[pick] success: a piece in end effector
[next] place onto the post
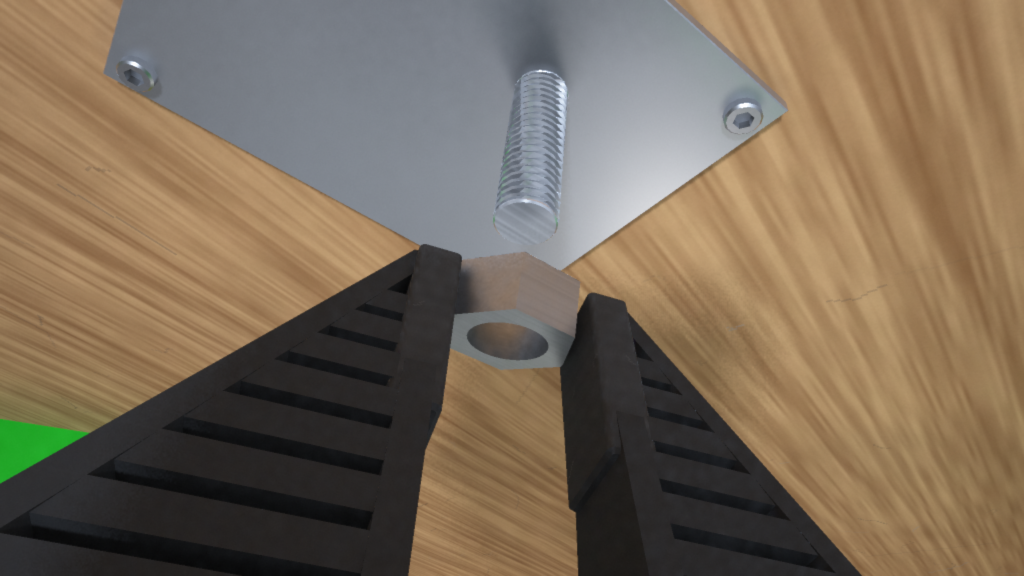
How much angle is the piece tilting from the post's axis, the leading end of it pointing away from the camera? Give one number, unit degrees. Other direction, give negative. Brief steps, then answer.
If it were straight, the piece would be seen about 52° from end-on
It's seen about 59° from end-on
Its back end leans 59 - 52 = 7° away from the camera, so its leading end points toward the camera
Final answer: -7
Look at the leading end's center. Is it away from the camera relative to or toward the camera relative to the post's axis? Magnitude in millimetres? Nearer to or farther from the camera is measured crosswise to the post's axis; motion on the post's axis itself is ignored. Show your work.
Leading end at [516, 286], post at [525, 224]
Gap along the axis ≈ 11.2 mm
Pushed straight on, it lands at [523, 227]
Its miss has a component of 3.1 px away from the camera
Scale that way ≈ 4.67 px/mm
Offset = 3.1 / 4.67 = 0.7 mm
Final answer: Away, 0.7 mm
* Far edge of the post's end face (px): [522, 245]
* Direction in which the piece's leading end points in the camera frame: [0.14, -0.84, 0.52]
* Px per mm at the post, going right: 6.8
